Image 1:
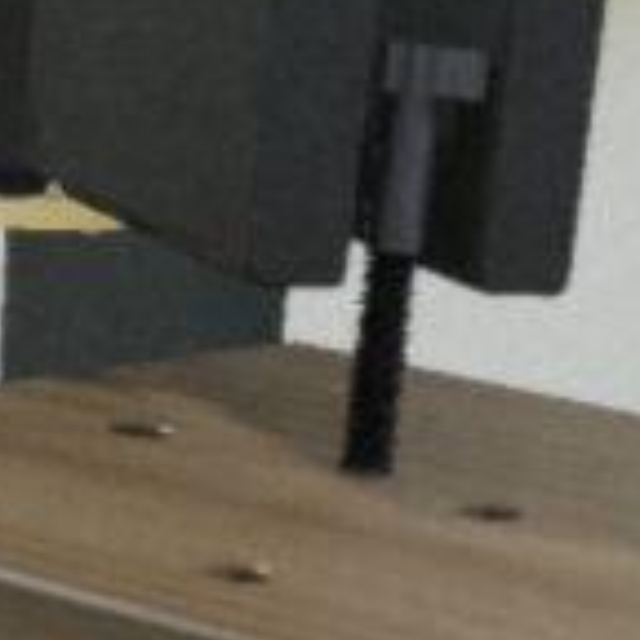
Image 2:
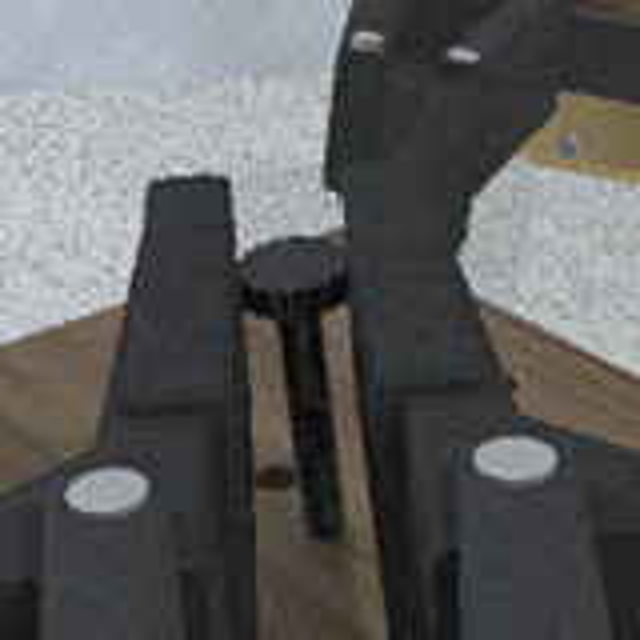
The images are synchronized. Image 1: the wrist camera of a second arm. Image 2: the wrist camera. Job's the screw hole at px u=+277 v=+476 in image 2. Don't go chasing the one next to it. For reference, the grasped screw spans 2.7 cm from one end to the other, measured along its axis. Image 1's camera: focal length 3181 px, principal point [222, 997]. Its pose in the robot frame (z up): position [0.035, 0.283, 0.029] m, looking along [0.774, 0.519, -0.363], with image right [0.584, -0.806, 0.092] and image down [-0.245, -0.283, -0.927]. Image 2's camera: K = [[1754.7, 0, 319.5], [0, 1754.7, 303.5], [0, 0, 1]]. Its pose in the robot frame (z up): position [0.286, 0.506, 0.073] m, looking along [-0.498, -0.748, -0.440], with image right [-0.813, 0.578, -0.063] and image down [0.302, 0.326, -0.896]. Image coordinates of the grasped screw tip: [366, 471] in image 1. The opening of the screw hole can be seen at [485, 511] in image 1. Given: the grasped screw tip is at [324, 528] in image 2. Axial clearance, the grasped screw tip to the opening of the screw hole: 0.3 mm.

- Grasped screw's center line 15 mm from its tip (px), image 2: [307, 389]
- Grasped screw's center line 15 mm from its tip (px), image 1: [393, 242]
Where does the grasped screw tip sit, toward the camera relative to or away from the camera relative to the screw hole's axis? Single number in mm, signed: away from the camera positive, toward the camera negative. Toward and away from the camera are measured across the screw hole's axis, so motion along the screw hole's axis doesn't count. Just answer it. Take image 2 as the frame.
-10.0
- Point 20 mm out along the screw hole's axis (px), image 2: [261, 287]
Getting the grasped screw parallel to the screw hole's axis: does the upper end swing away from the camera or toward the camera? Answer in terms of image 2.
Away
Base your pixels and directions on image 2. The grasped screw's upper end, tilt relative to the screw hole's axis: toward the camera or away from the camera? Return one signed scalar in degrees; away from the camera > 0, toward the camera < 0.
-3.9
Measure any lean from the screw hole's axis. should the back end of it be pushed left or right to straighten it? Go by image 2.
right
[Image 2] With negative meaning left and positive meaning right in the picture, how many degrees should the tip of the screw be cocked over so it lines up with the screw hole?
-2.3°
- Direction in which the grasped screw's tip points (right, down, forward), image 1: [-0.10, 0.95, 0.29]
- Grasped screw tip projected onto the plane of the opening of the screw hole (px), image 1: [365, 475]
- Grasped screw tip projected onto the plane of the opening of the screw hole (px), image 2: [325, 531]
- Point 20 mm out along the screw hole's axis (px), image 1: [524, 196]
